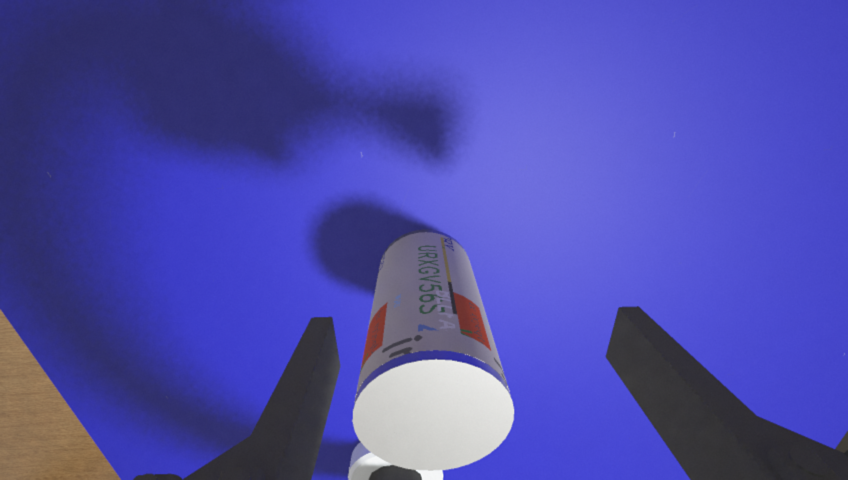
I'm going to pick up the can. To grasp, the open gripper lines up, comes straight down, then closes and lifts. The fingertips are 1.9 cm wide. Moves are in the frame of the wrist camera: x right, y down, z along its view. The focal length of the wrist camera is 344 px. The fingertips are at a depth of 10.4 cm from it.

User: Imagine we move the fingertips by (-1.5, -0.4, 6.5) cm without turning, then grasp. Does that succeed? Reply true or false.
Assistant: false

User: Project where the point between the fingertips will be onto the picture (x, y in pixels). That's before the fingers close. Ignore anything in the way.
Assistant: (424, 291)
